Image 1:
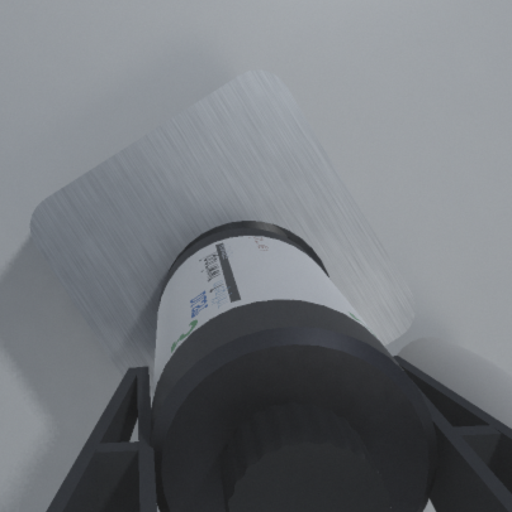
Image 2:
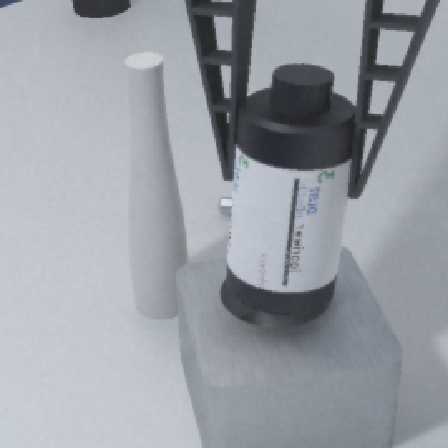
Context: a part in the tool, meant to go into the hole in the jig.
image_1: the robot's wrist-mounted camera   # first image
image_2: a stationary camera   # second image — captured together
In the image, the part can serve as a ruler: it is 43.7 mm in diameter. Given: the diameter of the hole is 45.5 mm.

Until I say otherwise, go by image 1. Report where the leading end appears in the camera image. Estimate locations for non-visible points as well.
(243, 309)
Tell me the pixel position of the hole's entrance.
(247, 307)
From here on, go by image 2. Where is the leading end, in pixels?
(279, 287)
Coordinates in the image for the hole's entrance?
(275, 292)
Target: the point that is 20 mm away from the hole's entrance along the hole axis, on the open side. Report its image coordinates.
(276, 252)
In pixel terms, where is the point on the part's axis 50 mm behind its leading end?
(291, 177)
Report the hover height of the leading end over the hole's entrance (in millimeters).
3 mm
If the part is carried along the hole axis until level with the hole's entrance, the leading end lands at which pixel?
(279, 292)
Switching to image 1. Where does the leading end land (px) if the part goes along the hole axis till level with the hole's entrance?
(242, 307)
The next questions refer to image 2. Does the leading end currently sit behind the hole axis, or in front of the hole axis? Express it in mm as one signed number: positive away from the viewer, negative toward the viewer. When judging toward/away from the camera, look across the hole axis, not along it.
0
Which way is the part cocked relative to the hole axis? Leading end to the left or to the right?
left
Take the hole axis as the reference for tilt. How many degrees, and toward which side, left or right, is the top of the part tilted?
5 degrees, right
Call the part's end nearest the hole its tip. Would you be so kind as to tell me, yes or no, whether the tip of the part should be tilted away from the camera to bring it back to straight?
Yes
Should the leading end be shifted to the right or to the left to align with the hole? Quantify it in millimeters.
left, 1 mm
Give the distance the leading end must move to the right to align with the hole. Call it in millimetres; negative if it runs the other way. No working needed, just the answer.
-1
